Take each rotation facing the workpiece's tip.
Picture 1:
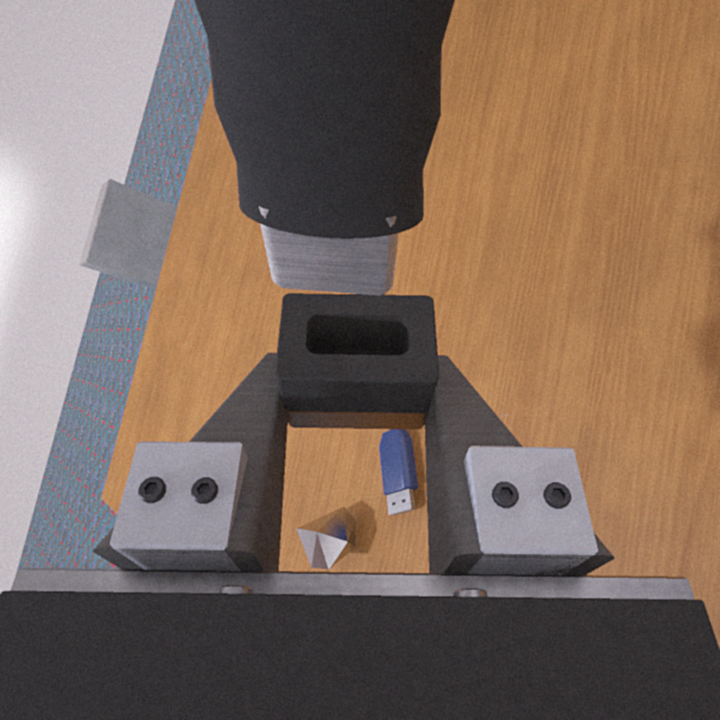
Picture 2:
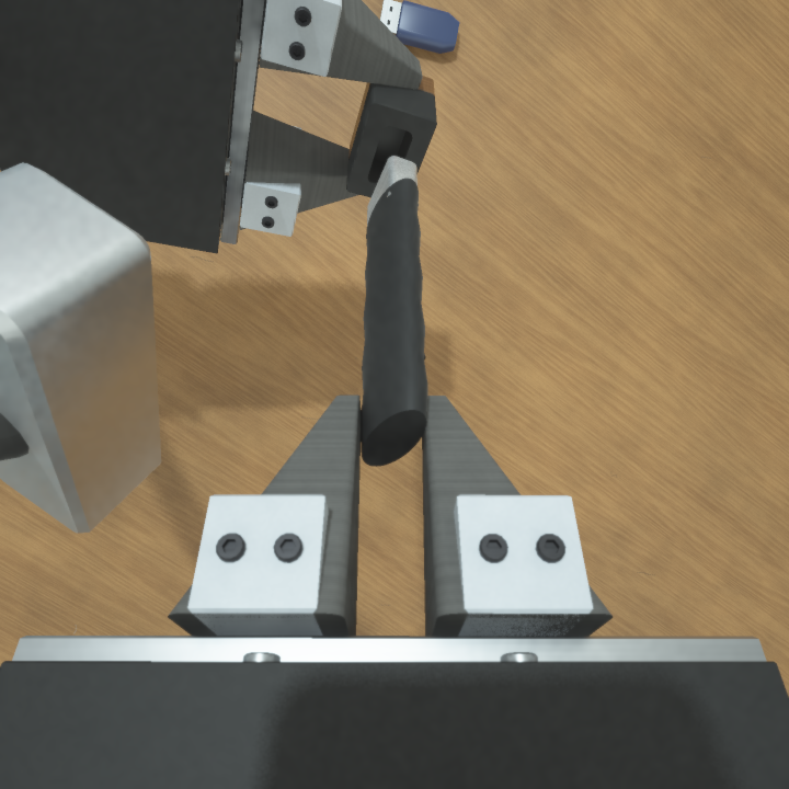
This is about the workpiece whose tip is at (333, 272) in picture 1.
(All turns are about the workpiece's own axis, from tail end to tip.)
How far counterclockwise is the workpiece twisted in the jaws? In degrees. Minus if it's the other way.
22
